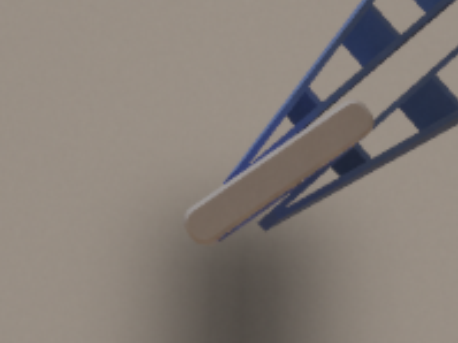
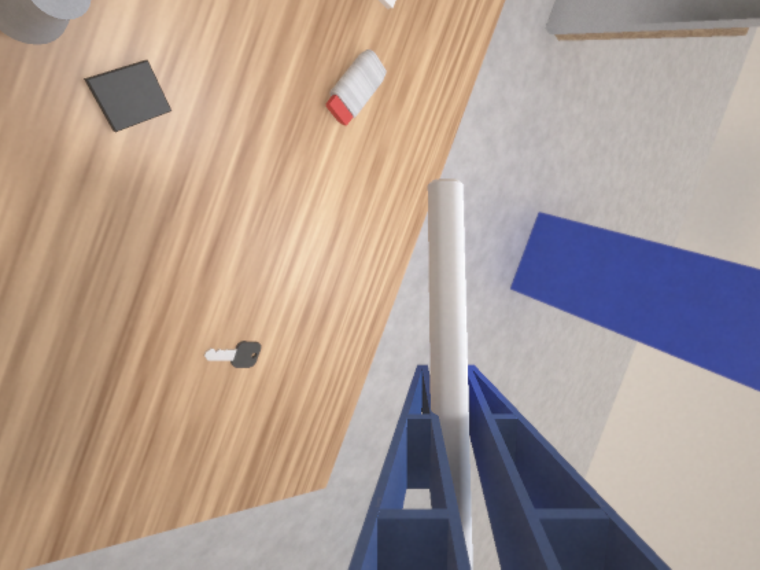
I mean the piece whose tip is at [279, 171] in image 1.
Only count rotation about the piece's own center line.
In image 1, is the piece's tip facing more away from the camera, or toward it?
Toward
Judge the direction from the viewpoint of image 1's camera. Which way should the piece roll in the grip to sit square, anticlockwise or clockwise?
Anticlockwise
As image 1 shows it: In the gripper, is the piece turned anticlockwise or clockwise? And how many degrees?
Clockwise, 6.7°
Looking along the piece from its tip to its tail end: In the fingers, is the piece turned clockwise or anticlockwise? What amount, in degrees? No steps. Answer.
Clockwise, 6.7°
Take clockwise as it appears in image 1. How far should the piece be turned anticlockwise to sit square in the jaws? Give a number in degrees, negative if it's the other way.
6.7
